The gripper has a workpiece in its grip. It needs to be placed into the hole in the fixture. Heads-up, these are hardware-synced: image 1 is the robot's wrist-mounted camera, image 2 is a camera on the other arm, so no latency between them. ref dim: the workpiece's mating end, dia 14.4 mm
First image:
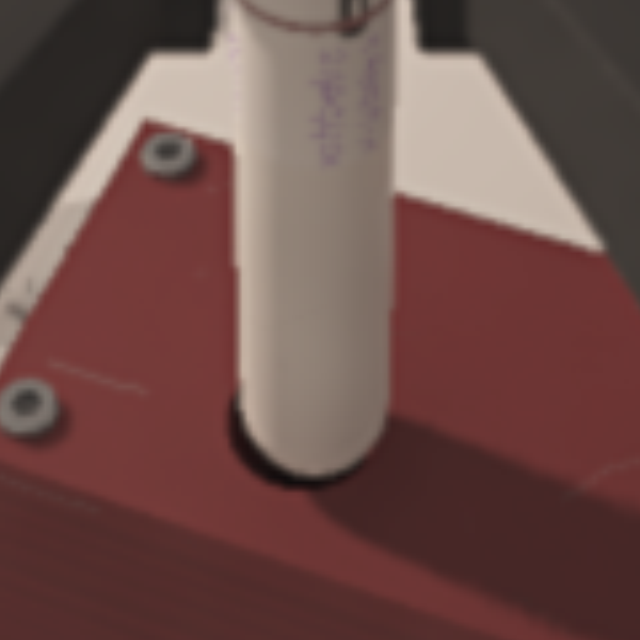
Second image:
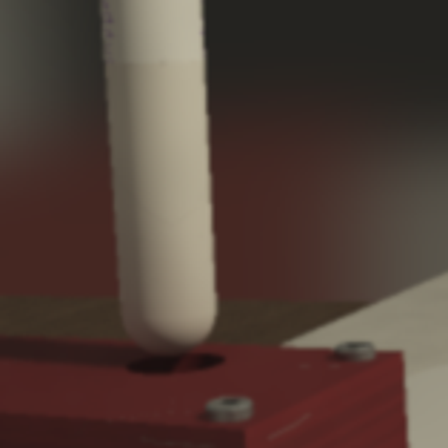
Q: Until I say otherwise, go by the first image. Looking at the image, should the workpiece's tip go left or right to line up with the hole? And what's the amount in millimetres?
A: Left, 1.4 mm
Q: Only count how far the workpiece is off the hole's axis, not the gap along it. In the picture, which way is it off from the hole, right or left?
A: right
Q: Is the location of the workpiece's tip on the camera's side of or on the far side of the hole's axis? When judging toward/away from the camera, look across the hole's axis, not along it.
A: Camera's side
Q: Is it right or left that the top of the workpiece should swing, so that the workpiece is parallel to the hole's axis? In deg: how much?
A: Right, 2 deg
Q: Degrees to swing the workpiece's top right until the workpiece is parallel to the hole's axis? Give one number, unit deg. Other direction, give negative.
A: 2
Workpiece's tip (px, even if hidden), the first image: (315, 440)
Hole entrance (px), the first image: (301, 423)
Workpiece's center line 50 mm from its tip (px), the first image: (315, 54)
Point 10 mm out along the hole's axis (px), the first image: (304, 353)
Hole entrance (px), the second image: (175, 363)
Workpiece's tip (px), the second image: (170, 354)
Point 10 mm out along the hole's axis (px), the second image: (169, 298)
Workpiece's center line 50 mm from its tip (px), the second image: (152, 17)
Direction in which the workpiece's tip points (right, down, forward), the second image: [0.03, 0.97, 0.25]
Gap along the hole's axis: 0.8 mm
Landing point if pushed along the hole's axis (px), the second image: (171, 359)
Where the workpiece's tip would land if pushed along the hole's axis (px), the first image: (314, 446)
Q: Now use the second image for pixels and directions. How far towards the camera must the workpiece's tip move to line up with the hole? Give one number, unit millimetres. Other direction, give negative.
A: 2.9
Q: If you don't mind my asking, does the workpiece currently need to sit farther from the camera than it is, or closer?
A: closer
